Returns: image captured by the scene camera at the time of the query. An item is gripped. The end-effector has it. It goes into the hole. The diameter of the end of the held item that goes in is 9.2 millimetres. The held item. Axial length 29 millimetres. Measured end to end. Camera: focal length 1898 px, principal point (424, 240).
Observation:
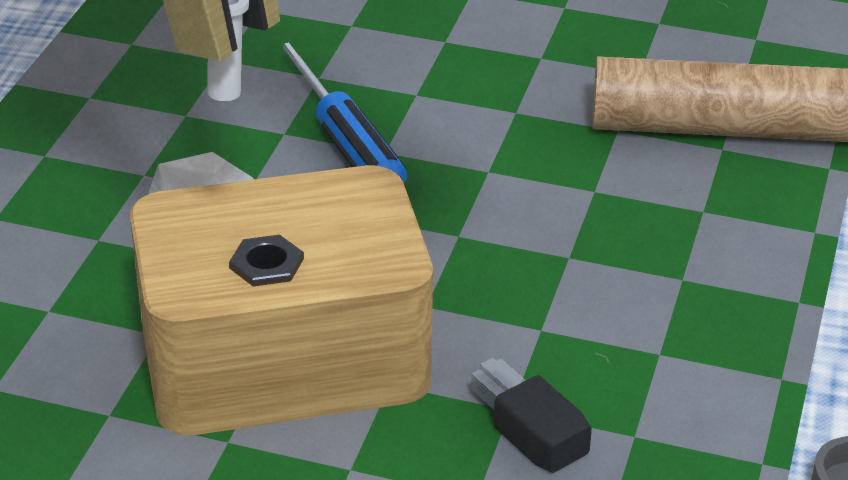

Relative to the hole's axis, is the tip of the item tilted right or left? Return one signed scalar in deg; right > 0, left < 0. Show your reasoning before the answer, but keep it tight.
Tip at (224, 92)
10 mm back along its center line: (224, 61)
If it were straight, that would be at (221, 62)
The difference has a component of 2.7 px right
At about 3.68 px/mm, that's 2.7 / 3.68 = 0.7 mm
Its back end leans asin(0.7 / 10) = 4° that way, so its tip points left
So: -4
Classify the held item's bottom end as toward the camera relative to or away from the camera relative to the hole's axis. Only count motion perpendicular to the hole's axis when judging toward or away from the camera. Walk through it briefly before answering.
Tip at (224, 92), hole at (266, 255)
Gap along the axis ≈ 59.7 mm
Pushed straight in, it lands at (235, 259)
Its miss has a component of 2.0 px toward the camera
Scale that way ≈ 2.12 px/mm
Offset = 2.0 / 2.12 = 0.9 mm
So: Toward
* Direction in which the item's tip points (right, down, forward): [-0.08, 0.81, 0.58]
